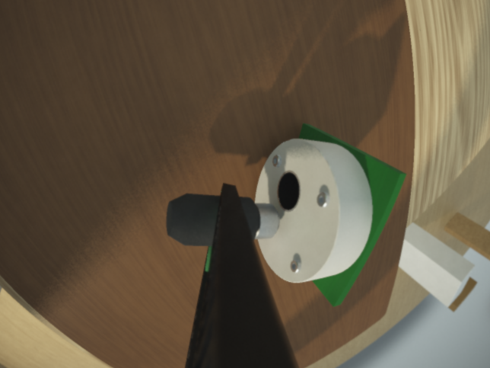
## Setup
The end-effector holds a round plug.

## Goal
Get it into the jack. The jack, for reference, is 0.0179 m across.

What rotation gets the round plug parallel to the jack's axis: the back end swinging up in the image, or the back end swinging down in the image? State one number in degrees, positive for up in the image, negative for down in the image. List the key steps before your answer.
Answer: Tip at [273, 220]
30 mm back along its center line: [213, 220]
If it were straight, that would be at [213, 221]
The difference has a component of 1.0 px up in the image
At about 2.26 px/mm, that's 1.0 / 2.26 = 0.4 mm
Its back end leans asin(0.4 / 30) = 1° that way, so its tip points down in the image
=> -1
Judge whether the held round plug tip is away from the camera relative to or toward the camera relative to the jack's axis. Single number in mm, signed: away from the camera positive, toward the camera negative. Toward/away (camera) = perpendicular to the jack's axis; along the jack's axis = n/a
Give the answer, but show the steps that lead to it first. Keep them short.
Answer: Tip at [273, 220], jack at [288, 191]
Gap along the axis ≈ 3.4 mm
Pushed straight in, it lands at [279, 220]
Its miss has a component of 8.9 px away from the camera
Scale that way ≈ 1.16 px/mm
Offset = 8.9 / 1.16 = 7.7 mm
=> 7.7
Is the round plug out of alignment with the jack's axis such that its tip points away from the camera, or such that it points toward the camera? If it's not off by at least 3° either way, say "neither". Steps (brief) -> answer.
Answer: Tip at [273, 220]
30 mm back along its center line: [213, 220]
If it were straight, that would be at [213, 221]
The difference has a component of 0.2 px away from the camera
At about 0.76 px/mm, that's 0.2 / 0.76 = 0.3 mm
Its back end leans asin(0.3 / 30) = 1° that way, so its tip points toward the camera
=> neither
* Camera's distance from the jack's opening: 12.9 cm
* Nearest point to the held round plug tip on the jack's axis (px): [282, 191]
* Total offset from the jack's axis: 16.1 mm
